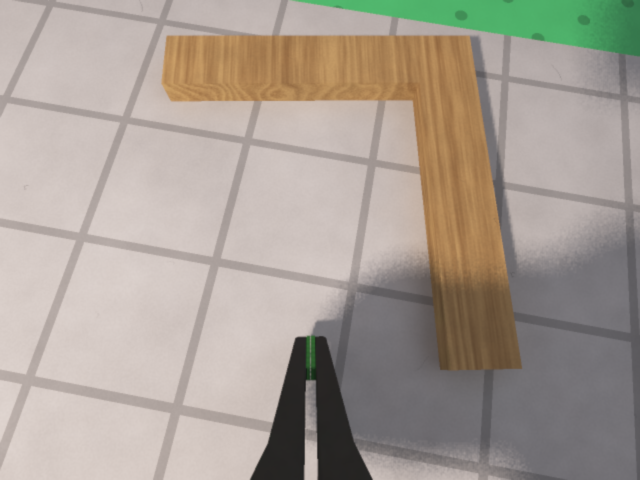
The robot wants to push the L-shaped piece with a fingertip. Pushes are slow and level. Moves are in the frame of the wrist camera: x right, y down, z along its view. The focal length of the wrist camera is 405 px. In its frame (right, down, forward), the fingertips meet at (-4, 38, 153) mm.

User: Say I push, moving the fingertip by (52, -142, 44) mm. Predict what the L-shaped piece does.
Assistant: It slides along with almost no turn.
